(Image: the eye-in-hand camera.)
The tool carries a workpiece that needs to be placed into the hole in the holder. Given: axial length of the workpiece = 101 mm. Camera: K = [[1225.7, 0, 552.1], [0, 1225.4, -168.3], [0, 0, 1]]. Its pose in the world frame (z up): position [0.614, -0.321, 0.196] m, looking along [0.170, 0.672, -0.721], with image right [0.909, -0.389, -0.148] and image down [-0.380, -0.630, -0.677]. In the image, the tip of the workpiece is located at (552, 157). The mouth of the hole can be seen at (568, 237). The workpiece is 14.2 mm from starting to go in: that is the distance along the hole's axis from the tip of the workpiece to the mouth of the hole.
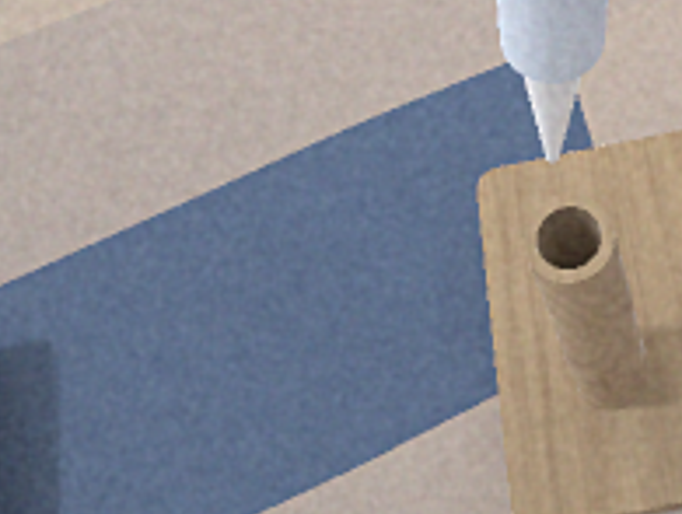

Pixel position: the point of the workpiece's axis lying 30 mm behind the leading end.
(552, 38)

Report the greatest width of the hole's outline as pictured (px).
66 px

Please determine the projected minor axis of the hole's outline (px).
62 px

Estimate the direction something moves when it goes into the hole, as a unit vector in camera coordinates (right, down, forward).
[0.15, 0.68, 0.72]

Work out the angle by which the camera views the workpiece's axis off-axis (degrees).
22 degrees

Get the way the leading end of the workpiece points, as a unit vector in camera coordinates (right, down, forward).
[0.00, 0.60, 0.80]

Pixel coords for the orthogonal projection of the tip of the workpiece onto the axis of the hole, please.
(552, 184)

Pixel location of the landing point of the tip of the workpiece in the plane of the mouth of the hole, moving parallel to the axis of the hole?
(569, 211)

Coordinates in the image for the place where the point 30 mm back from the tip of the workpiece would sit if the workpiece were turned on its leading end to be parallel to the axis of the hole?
(508, 13)

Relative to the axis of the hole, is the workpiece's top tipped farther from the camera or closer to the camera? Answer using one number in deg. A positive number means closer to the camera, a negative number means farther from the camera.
+8

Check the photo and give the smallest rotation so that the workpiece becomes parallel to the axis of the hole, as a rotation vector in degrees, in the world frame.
[-9, -5, 0]

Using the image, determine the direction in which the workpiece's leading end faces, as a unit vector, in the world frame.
[-0.09, 0.15, -0.98]

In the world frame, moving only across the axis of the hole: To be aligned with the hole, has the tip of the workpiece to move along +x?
no

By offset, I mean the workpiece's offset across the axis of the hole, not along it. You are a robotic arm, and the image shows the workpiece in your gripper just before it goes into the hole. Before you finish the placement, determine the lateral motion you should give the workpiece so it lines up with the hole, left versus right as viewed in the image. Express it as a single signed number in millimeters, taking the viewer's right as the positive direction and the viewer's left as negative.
-1 mm

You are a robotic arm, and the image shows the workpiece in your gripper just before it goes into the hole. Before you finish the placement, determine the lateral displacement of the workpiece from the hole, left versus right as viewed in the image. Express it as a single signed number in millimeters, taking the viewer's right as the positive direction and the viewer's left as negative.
+1 mm

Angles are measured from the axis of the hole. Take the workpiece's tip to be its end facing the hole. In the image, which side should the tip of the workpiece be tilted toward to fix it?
Right

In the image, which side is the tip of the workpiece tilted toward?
Left

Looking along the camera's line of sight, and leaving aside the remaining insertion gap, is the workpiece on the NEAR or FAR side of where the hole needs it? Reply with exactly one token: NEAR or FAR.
FAR
